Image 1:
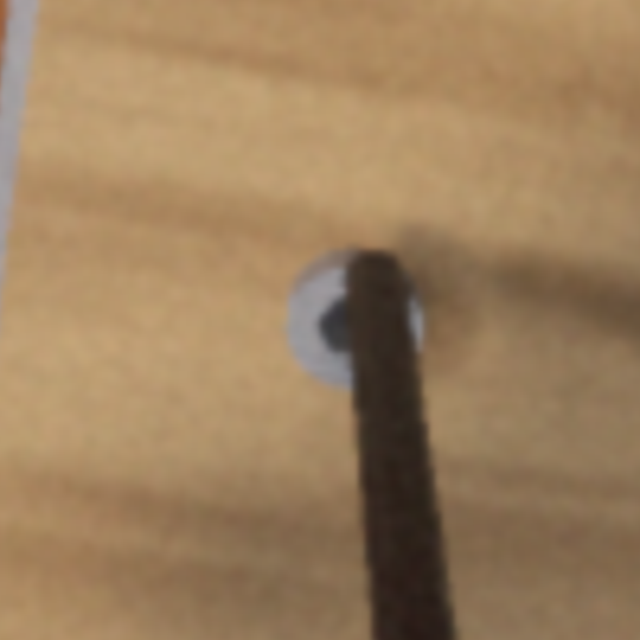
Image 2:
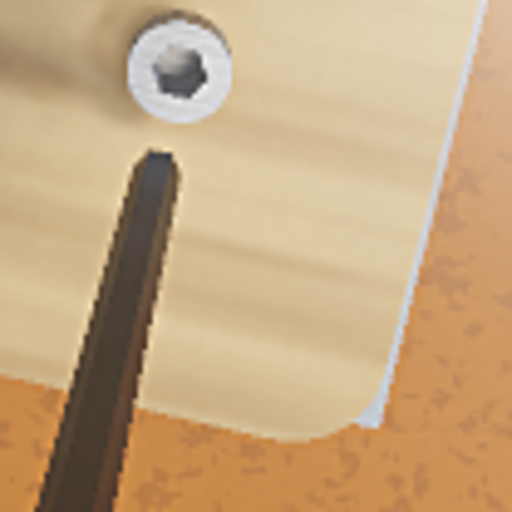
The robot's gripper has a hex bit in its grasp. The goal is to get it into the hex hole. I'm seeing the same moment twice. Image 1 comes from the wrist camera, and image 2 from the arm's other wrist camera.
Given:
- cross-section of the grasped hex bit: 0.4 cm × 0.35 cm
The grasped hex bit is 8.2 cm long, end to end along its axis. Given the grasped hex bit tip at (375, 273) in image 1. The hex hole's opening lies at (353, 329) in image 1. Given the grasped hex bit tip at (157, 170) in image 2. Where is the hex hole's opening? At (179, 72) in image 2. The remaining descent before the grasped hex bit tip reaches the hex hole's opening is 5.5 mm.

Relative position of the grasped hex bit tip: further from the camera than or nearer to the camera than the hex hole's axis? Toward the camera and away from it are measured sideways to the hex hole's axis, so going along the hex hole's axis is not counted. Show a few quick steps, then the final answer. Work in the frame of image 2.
Image 2: tip at (157, 170), hex hole at (179, 72)
Image 1: tip at (375, 273), hex hole at (353, 329)
Let g be the gap along the axis, d the offset away from image 2's camera, and s the offset to the right in image 2
s ≈ -1.3 mm
In image 2 it looks 7.9 mm out along the axis: 0.34 g + 0.94 d + 0.01 s = 7.9
In image 1 it looks -3.5 mm out along the axis: 0.43 g - 0.9 d + 0.02 s = -3.5
Solving: g = 5.4 mm, d = 6.5 mm
Answer: further
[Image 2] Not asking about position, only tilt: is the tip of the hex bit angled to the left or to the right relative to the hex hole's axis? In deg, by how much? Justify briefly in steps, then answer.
Tip at (157, 170)
30 mm back along its center line: (116, 337)
If it were straight, that would be at (143, 357)
The difference has a component of 27.5 px to the left
At about 15.69 px/mm, that's 27.5 / 15.69 = 1.8 mm
Its rear end leans asin(1.8 / 30) = 3° that way, so its tip points to the right
Answer: 3° right
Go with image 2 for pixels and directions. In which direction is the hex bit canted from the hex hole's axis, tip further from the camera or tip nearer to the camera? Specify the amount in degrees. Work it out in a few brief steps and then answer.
If it were straight, the hex bit would be seen about 23° from end-on
It's seen about 21° from end-on
Its rear end leans 23 - 21 = 2° nearer to the camera, so its tip points further from the camera
Answer: 2° further
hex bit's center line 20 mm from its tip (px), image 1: (392, 439)
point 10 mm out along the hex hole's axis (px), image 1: (350, 399)
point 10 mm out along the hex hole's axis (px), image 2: (177, 116)
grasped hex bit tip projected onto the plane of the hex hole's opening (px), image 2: (159, 144)
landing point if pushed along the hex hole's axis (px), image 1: (376, 238)
